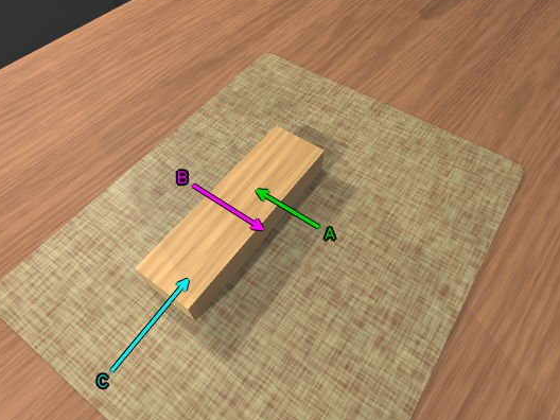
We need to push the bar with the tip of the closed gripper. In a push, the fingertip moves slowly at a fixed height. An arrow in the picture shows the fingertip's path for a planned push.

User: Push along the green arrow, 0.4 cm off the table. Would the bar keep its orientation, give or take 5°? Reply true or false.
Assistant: false
